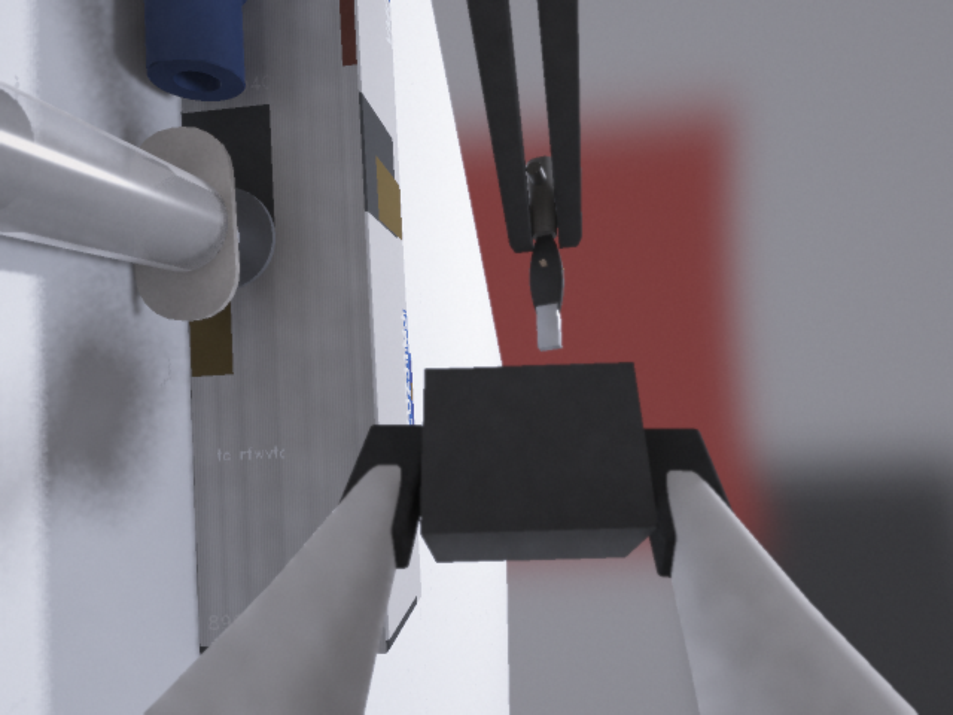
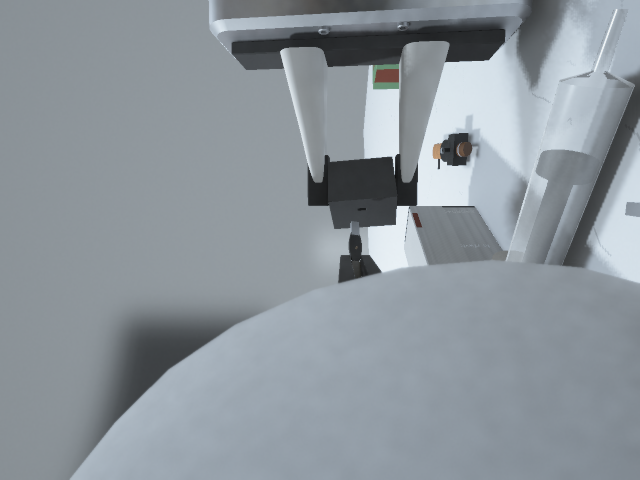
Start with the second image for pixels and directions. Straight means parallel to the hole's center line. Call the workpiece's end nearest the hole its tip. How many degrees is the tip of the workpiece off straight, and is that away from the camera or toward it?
4.5°, away from the camera

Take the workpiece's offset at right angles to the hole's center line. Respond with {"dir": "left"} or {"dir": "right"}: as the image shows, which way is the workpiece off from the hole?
{"dir": "left"}

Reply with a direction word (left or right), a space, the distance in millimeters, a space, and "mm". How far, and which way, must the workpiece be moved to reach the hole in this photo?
right 3.7 mm

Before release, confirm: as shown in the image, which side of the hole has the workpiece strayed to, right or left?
Left
